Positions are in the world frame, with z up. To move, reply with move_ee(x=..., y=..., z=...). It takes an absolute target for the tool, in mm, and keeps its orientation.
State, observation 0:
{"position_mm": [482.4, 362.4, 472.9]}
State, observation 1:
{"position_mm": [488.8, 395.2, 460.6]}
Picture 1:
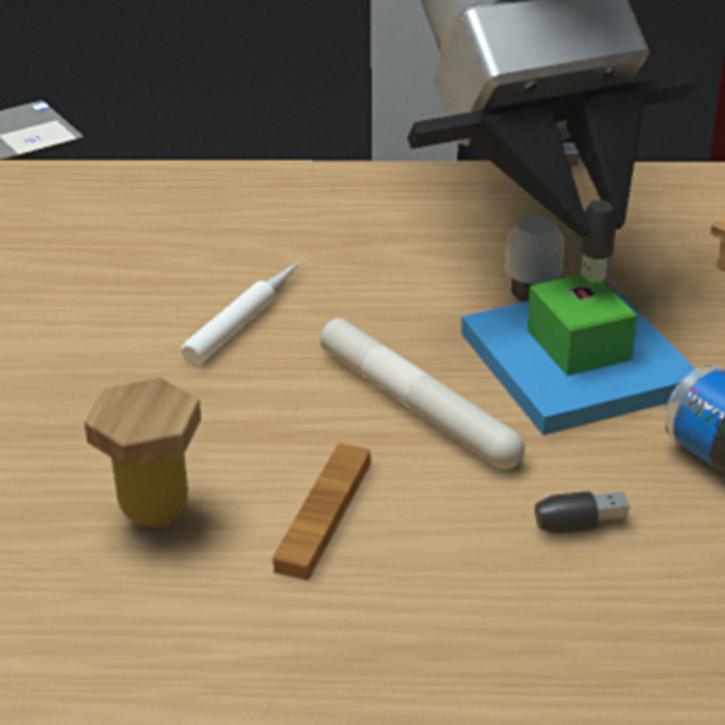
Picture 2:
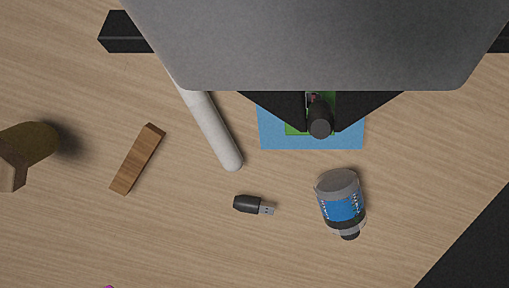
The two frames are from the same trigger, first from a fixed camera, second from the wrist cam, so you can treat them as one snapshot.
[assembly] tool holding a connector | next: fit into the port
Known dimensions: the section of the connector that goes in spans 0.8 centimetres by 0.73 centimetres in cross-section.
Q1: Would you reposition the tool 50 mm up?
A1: move_ee(x=488.8, y=395.2, z=510.6)

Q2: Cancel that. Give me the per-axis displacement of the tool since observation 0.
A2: [6.4, 32.8, -12.3]
